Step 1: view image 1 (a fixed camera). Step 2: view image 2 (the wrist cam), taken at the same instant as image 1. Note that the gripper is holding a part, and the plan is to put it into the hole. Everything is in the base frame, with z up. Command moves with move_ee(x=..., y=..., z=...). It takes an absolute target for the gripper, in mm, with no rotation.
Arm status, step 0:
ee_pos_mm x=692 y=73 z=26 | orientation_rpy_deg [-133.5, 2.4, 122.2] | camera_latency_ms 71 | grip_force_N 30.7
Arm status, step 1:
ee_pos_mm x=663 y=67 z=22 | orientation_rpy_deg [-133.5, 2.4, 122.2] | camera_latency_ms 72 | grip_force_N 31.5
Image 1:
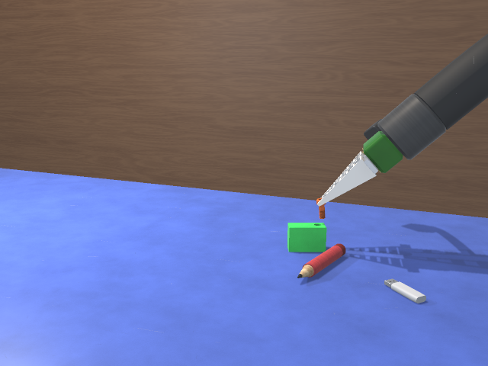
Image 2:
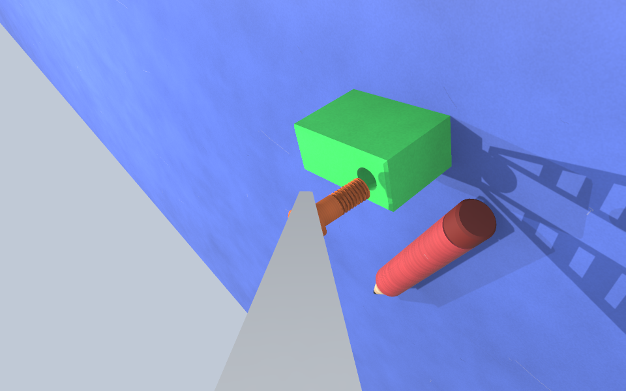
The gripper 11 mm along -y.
move_ee(x=663, y=56, z=22)

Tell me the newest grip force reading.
31.5 N

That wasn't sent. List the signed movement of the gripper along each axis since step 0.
x=-29 y=-6 z=-4
